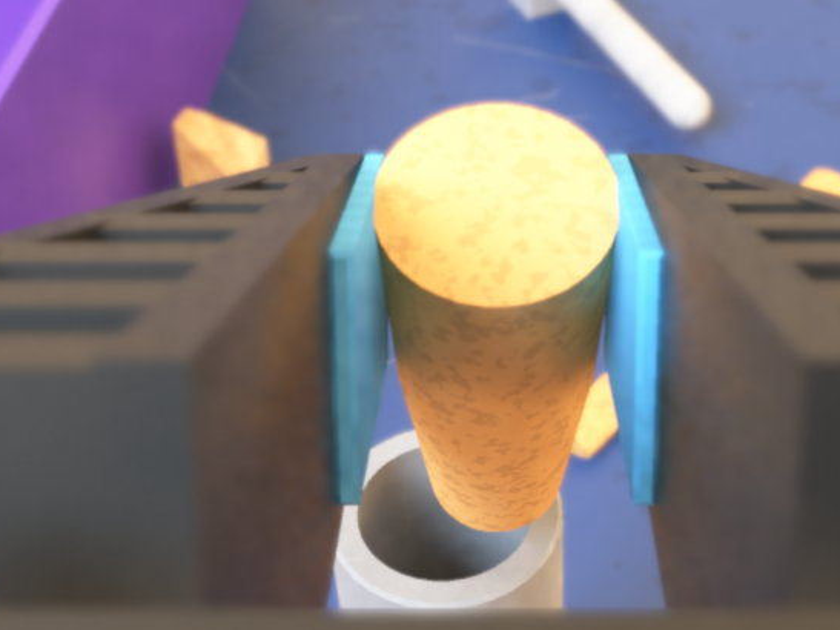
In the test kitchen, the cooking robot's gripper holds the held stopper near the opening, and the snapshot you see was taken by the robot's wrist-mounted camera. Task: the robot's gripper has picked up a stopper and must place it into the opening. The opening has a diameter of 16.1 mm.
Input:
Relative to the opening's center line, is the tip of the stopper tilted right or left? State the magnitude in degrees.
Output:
Left, 1°
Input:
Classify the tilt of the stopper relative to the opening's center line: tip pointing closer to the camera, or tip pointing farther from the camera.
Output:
Farther
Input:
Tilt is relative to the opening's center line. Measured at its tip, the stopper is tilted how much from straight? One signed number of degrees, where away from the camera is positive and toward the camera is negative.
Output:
+16°
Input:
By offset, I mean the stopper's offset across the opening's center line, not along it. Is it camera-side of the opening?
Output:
Yes.
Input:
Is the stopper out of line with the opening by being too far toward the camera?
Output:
Yes
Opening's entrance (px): [445, 509]
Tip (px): [496, 469]
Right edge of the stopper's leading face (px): [561, 465]
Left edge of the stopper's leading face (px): [430, 473]
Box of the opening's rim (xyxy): [357, 443, 533, 581]
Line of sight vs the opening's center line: 40°
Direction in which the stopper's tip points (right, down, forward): [0.00, 0.58, 0.81]
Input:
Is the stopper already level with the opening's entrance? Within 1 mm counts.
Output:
No
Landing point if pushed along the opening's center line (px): [498, 515]
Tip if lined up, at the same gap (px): [441, 463]
